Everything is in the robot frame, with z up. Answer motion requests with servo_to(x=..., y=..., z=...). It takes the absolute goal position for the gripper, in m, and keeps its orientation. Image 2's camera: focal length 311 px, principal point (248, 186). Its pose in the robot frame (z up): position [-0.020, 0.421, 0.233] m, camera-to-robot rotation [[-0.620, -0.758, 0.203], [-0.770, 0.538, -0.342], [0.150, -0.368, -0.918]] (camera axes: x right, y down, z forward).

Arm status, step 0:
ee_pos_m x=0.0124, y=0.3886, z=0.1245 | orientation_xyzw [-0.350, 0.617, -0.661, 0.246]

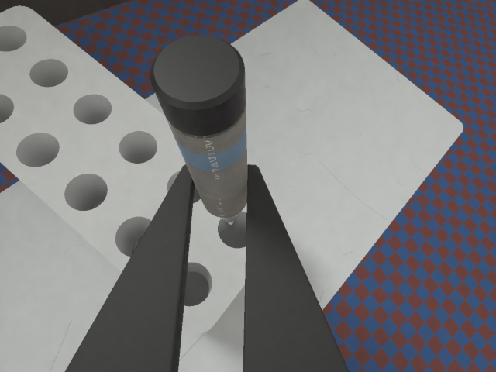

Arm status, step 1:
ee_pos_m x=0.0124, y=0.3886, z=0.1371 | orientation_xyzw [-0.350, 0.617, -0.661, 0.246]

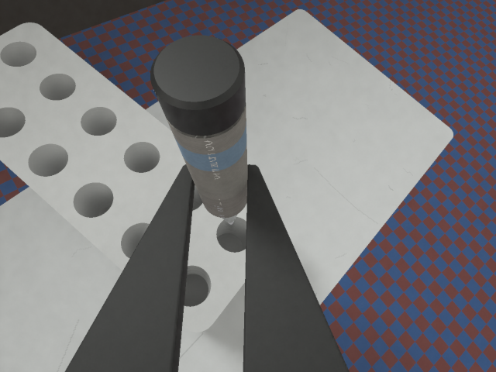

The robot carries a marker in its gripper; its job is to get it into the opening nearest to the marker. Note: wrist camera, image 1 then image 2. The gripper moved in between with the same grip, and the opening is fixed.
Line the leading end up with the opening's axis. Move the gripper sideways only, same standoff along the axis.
servo_to(x=0.0095, y=0.3852, z=0.1371)
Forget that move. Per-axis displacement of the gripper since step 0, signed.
x=0.0000, y=0.0000, z=0.0126
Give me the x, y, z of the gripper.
x=0.0124, y=0.3886, z=0.1371
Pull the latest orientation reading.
[-0.350, 0.617, -0.661, 0.246]
